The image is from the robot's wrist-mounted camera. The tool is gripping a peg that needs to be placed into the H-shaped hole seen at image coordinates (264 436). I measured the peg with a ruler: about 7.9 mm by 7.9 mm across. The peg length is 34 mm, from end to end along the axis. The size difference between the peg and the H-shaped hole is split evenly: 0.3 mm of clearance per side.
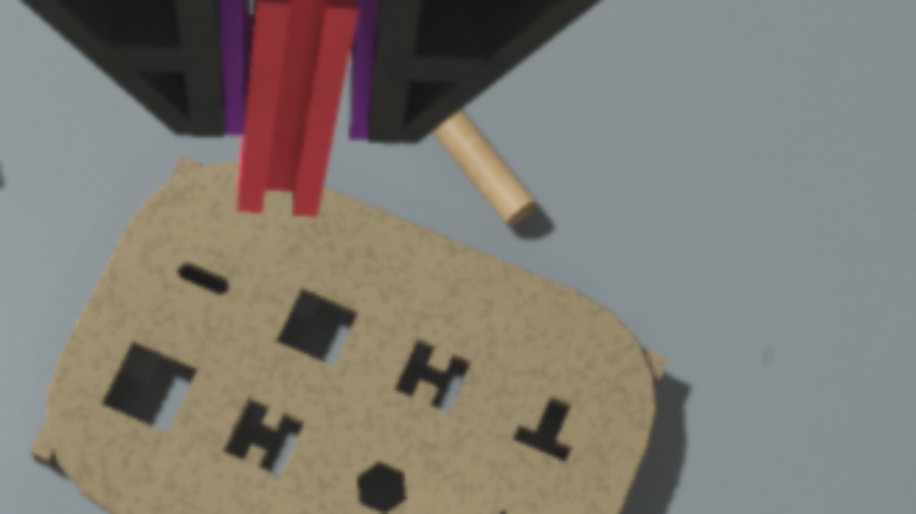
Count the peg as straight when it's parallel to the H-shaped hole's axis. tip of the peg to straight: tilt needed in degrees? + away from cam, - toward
+4°
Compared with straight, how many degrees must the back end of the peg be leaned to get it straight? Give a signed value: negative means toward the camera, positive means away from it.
-4°
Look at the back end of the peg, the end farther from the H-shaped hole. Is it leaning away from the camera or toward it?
Away
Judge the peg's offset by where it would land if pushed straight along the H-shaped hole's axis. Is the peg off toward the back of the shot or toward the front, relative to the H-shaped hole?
Toward the back
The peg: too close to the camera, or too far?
Too far
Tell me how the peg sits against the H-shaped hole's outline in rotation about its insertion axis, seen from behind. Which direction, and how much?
Counterclockwise, 22 degrees
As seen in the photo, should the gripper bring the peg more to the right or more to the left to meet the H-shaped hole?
It should bring it more to the left.
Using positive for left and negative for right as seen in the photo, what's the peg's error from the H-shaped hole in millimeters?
-3.8 mm
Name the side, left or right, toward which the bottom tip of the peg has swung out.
left
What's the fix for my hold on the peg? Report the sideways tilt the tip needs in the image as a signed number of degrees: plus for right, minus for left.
6°
